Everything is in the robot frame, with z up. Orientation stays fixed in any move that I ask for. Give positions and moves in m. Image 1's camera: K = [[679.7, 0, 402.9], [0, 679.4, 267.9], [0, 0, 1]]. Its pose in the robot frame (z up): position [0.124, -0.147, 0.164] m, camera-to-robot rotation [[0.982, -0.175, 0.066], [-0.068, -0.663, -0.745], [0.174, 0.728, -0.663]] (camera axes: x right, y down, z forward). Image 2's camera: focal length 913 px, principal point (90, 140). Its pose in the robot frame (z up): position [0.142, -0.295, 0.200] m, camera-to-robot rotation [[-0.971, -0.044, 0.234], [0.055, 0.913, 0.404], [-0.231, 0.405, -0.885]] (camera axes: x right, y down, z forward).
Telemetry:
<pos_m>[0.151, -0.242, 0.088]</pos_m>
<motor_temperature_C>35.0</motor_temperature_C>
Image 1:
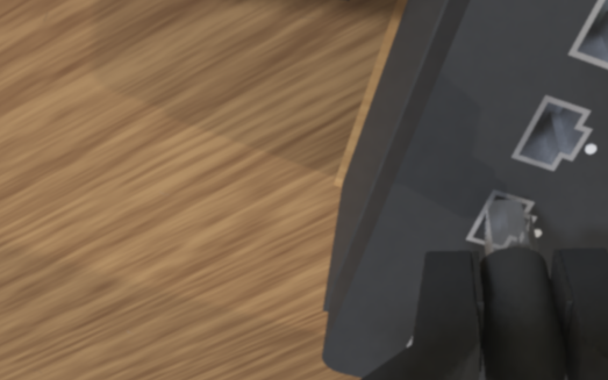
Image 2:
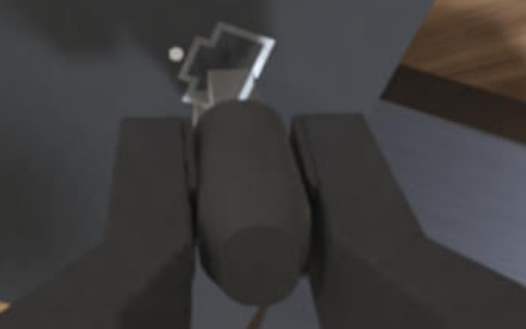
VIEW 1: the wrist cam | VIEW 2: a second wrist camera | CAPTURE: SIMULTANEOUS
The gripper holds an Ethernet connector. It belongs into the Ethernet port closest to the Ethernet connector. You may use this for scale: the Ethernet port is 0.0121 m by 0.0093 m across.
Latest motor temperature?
35.0 C

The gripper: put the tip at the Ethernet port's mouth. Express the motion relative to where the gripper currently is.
[0.001, -0.004, -0.004]
